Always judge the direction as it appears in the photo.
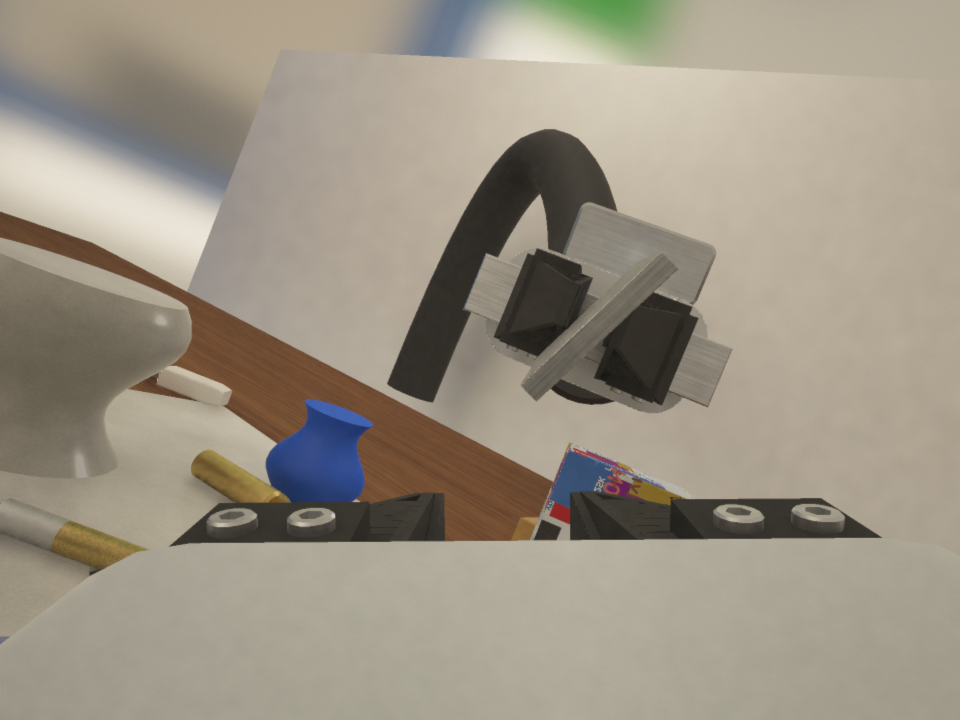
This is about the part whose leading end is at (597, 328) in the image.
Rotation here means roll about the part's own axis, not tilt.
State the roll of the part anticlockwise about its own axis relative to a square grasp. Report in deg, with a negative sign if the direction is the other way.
-24

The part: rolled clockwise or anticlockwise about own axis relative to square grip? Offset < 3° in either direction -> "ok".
clockwise
